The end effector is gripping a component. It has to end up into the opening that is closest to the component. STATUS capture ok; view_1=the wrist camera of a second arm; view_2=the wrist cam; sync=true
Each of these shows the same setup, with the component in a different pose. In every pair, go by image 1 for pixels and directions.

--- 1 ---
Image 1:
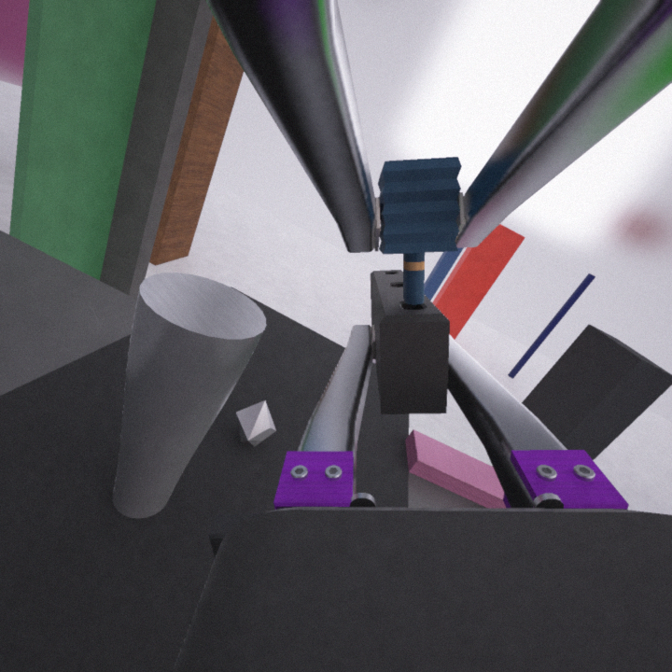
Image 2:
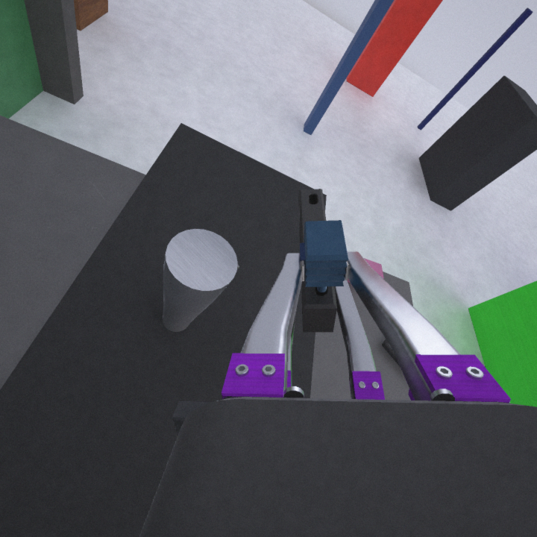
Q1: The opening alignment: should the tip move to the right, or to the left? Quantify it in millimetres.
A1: Left, 0.2 mm

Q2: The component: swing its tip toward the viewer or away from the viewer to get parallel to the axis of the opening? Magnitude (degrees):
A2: 0°

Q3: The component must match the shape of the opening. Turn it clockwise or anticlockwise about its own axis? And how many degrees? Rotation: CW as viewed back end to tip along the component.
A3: 0°

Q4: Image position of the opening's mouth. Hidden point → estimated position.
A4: [412, 304]

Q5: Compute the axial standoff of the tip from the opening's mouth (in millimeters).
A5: 1.4 mm

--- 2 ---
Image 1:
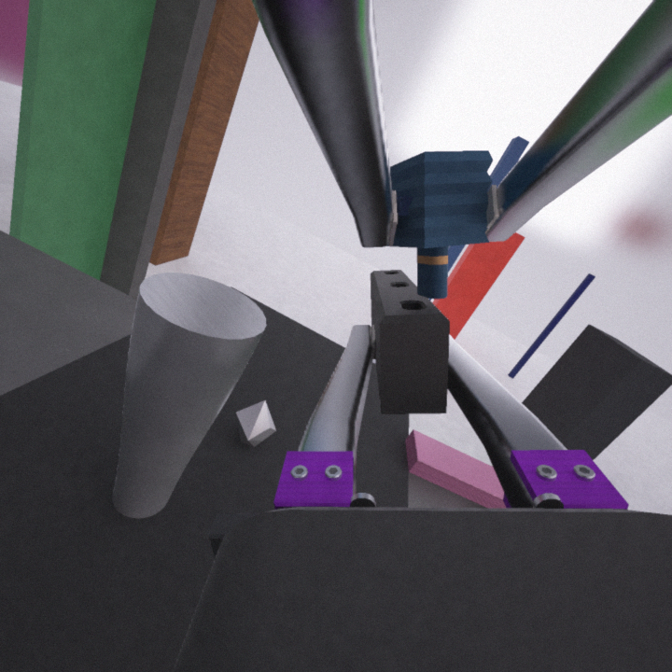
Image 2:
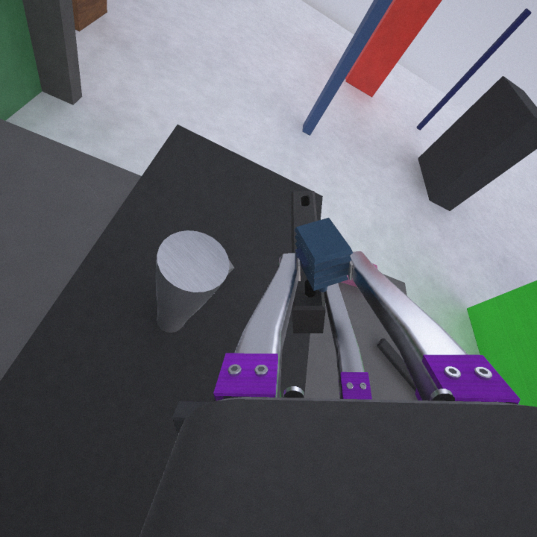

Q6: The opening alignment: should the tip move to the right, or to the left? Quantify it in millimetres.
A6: Left, 6.5 mm

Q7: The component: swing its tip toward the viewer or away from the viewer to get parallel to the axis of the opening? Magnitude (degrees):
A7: 0°

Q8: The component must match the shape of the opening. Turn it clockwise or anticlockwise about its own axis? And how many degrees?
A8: Clockwise, 20°

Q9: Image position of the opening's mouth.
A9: [412, 304]

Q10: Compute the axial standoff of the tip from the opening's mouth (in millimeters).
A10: 2.9 mm
